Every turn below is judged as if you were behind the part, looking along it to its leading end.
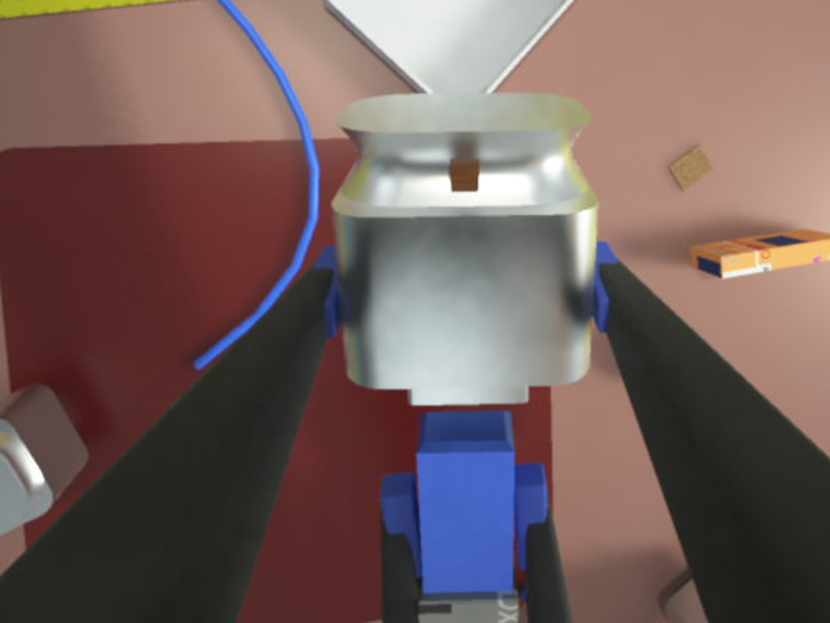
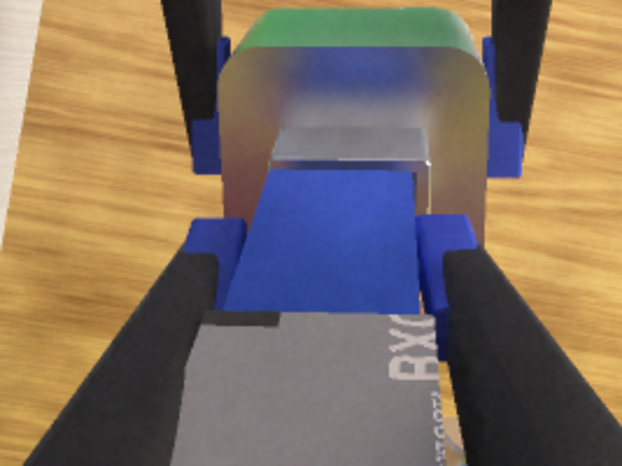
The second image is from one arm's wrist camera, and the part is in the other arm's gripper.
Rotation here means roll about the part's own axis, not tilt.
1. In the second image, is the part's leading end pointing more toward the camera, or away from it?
toward

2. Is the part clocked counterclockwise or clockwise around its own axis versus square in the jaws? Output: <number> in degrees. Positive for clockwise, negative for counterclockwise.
0
